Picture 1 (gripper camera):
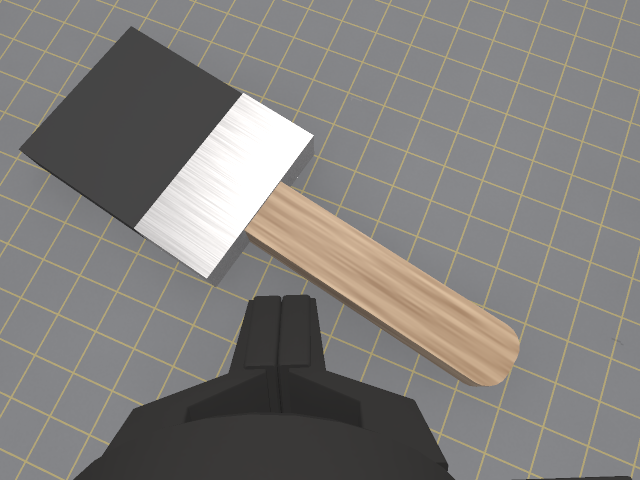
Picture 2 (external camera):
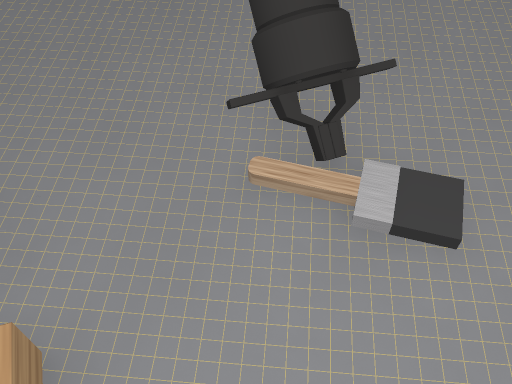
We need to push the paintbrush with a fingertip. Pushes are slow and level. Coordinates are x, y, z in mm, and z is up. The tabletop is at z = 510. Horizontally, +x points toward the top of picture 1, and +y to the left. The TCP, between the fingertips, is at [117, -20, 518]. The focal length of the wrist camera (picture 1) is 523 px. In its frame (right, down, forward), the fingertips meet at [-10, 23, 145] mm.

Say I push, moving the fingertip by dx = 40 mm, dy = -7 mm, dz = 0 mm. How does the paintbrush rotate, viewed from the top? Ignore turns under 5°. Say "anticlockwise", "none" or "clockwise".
anticlockwise

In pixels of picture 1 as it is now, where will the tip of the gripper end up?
[309, 190]

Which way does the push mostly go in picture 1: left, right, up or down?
up

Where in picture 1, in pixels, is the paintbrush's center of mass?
[239, 195]
